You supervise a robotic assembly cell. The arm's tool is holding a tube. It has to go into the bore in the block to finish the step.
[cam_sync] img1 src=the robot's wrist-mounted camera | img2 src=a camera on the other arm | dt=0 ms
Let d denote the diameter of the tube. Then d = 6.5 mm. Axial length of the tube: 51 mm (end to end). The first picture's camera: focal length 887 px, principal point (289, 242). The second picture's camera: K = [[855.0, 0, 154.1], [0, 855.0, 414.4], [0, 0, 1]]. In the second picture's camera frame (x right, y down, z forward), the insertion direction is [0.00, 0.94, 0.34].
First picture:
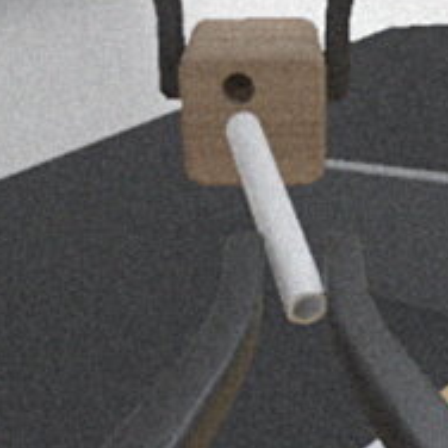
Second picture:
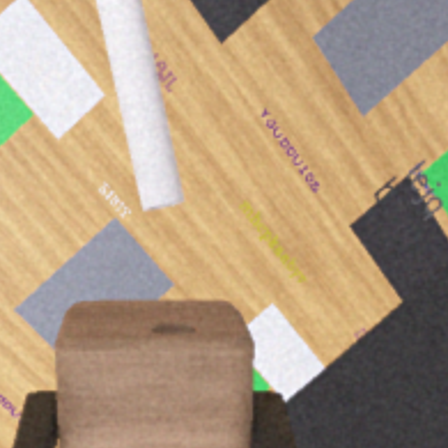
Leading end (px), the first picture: (242, 127)
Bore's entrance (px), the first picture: (238, 89)
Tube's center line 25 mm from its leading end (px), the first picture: (270, 203)
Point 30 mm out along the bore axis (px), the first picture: (232, 141)
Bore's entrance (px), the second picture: (173, 328)
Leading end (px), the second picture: (163, 205)
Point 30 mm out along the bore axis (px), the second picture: (174, 126)
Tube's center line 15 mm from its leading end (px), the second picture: (141, 104)
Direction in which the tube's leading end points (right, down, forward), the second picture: [0.22, 0.97, 0.14]
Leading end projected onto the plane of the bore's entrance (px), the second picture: (163, 326)
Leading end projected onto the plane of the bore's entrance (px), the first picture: (245, 96)
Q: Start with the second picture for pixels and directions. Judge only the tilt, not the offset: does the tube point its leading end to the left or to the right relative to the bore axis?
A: Right
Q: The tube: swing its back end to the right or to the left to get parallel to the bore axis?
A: Right
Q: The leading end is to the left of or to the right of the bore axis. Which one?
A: Left
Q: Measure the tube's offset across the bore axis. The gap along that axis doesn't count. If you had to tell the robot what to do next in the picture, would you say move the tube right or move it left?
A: I'd say move it right.
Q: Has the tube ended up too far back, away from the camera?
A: Yes
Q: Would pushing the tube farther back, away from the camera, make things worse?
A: Yes
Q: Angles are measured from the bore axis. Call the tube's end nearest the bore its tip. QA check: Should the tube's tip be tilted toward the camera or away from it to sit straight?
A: The tip should be tilted 11° away from the camera.
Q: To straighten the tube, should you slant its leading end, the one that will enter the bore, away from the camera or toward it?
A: away
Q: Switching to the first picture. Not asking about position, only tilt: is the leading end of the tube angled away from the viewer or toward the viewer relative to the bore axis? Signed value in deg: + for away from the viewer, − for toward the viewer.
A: -10
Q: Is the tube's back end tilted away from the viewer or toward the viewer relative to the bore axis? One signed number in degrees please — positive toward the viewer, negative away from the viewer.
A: -10
